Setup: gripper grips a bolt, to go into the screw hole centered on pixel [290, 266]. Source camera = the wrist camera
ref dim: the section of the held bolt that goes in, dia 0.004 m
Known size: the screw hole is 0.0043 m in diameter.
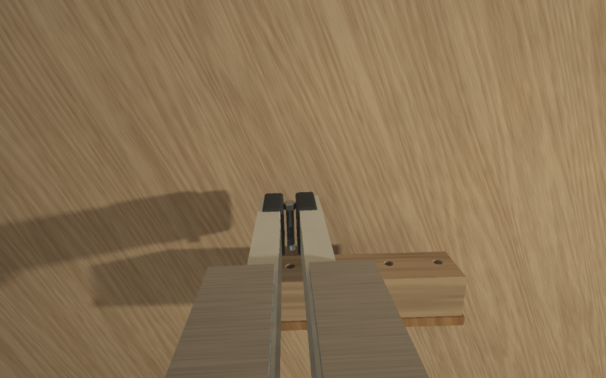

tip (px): (291, 248)
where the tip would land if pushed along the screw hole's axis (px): (291, 256)
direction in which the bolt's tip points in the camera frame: [0.02, 0.95, 0.32]
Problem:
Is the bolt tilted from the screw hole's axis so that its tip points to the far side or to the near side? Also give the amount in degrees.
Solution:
0°
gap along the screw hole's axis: 4.4 mm
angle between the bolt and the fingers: 90°
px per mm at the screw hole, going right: 2.0
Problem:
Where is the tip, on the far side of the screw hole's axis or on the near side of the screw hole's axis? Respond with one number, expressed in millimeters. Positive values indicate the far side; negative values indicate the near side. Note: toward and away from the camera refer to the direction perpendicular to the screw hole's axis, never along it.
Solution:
9.4
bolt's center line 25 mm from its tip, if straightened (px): (289, 203)
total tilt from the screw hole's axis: 0°
